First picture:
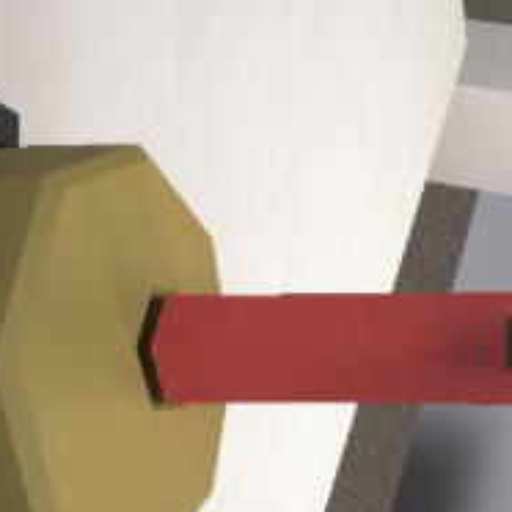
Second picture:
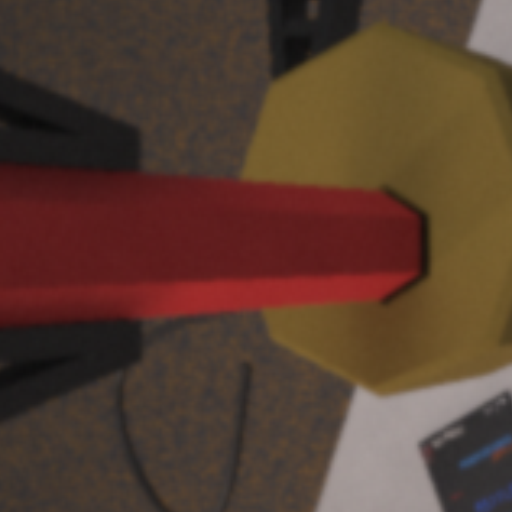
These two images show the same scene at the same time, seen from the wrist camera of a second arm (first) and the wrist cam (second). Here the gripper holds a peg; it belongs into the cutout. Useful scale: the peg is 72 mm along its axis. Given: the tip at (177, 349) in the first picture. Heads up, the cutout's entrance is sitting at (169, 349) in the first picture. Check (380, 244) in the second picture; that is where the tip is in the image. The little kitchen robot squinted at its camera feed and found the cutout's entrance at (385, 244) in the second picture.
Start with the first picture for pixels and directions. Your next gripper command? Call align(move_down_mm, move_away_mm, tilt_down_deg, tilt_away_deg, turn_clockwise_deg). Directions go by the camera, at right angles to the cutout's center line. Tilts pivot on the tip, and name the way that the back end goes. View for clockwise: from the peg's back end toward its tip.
align(0.0, 0.0, 0, 0, 0)
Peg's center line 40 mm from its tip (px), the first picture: (450, 348)
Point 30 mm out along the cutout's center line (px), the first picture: (372, 349)
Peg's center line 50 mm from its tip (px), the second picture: (113, 245)
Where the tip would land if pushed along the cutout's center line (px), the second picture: (385, 244)
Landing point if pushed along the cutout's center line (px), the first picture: (169, 349)
